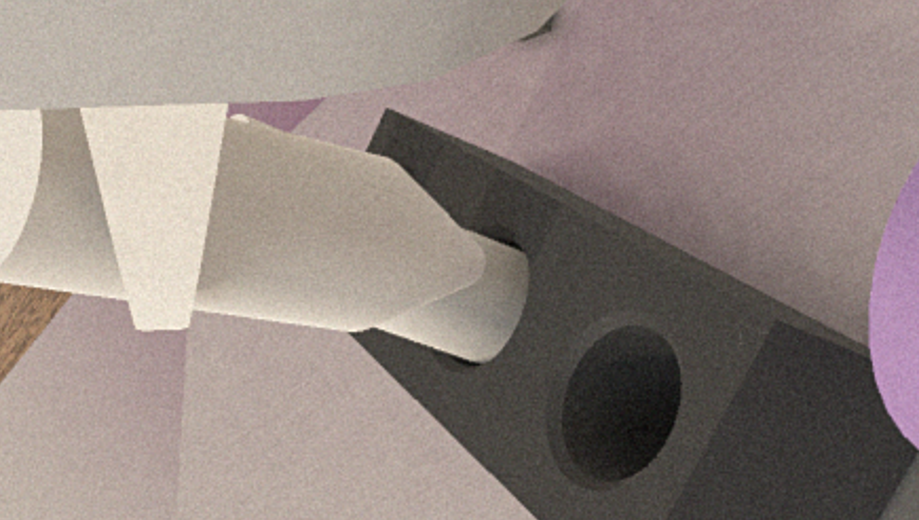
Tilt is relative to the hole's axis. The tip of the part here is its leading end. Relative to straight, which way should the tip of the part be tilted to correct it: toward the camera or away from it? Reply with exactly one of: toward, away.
toward

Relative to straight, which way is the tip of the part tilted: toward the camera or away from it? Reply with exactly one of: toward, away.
away

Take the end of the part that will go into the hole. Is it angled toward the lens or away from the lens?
Away from the lens

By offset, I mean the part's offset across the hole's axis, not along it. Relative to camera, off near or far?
Near

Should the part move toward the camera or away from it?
away

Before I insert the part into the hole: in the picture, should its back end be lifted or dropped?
Lifted

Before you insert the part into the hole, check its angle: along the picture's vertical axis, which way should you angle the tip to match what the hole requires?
Down

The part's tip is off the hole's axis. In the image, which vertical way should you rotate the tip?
Down

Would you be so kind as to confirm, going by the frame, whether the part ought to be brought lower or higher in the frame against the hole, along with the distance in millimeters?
Lower, 12.3 mm

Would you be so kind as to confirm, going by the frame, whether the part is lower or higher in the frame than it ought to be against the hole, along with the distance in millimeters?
Higher, 12.3 mm
